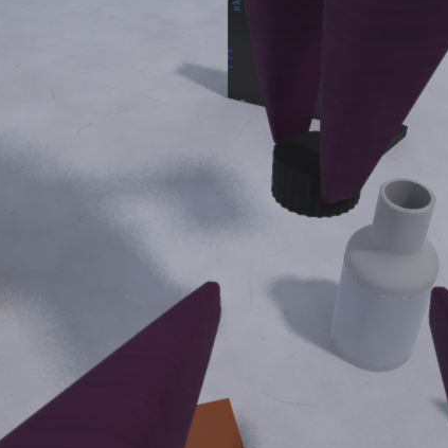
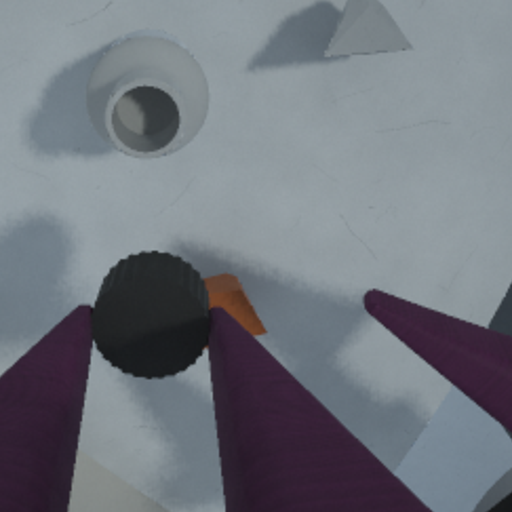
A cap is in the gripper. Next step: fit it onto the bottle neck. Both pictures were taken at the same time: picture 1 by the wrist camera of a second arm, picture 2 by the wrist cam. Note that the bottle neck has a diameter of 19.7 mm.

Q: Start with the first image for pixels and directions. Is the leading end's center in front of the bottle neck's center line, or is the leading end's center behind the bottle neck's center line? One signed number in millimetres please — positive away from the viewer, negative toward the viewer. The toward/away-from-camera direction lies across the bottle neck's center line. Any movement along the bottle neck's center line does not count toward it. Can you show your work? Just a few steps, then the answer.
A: Leading end at [315, 191], bottle neck at [407, 194]
Gap along the axis ≈ 15.1 mm
Pushed straight on, it lands at [311, 230]
Its miss has a component of 53.5 px toward the viewer
Scale that way ≈ 1.91 px/mm
Offset = 53.5 / 1.91 = 28.0 mm
Answer: -28.0

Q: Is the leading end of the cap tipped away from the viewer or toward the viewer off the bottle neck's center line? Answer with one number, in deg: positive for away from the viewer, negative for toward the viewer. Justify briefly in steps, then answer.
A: If it were straight, the cap would be seen about 53° from end-on
It's seen about 57° from end-on
Its rear end leans 57 - 53 = 4° away from the viewer, so its leading end points toward the viewer
Answer: -4

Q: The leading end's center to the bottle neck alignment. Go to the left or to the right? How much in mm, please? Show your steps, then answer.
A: Leading end at [315, 191], bottle neck at [407, 194]
Gap along the axis ≈ 15.1 mm
Pushed straight on, it lands at [311, 230]
Its miss has a component of 88.1 px to the left
Scale that way ≈ 3.07 px/mm
Offset = 88.1 / 3.07 = 28.7 mm
Answer: right, 28.7 mm
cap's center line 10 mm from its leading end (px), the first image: [318, 162]
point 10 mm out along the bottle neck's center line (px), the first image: [413, 170]
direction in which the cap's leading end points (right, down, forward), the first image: [-0.08, 0.84, 0.54]
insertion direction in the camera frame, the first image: [-0.10, 0.80, 0.59]
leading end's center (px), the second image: [154, 301]
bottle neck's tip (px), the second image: [145, 119]
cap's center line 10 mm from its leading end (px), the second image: [150, 322]
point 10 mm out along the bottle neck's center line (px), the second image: [145, 128]
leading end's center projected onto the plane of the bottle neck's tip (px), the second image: [154, 272]

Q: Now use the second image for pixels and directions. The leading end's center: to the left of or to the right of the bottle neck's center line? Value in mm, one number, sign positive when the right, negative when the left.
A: 3.0
